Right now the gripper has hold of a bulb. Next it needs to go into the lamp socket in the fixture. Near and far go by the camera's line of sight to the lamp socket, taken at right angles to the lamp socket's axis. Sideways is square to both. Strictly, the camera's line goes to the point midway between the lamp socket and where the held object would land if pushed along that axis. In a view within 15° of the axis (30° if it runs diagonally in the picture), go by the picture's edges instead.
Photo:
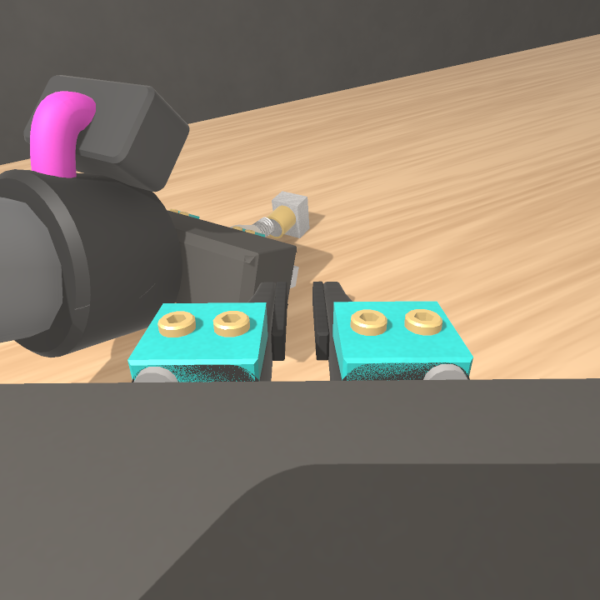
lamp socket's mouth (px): (273, 227)
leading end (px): (267, 224)
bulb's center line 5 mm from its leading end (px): (262, 228)
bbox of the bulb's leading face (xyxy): [261, 216, 274, 232]
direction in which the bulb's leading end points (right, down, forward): [0.61, -0.56, 0.55]
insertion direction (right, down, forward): [0.50, -0.61, 0.62]
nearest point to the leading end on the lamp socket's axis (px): (271, 229)
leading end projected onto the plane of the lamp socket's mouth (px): (269, 223)
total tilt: 8°
